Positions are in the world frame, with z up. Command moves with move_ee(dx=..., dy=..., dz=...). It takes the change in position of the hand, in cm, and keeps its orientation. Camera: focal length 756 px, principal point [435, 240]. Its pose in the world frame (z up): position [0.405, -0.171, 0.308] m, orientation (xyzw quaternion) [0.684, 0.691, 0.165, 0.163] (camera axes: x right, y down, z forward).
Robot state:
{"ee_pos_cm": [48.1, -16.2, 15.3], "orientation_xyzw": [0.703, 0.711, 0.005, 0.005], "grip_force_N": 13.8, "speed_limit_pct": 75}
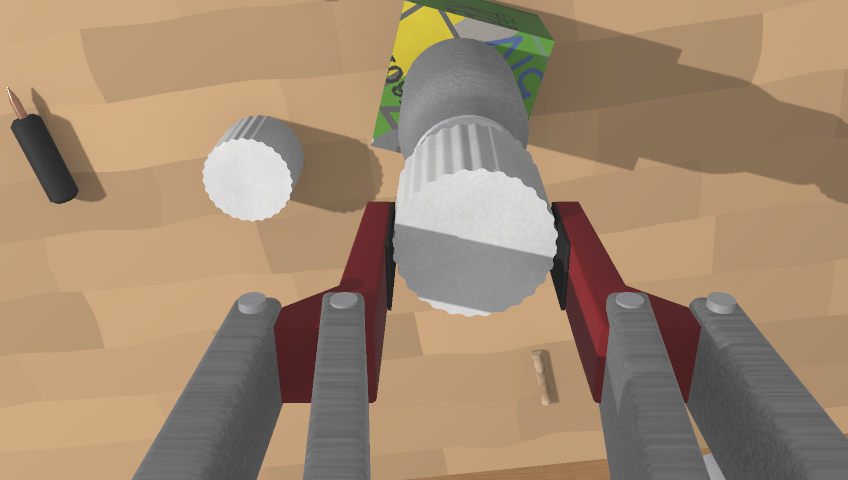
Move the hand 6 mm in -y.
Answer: move_ee(dx=0.0, dy=-0.6, dz=0.0)
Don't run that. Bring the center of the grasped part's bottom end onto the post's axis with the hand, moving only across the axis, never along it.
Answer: move_ee(dx=0.0, dy=0.0, dz=0.0)
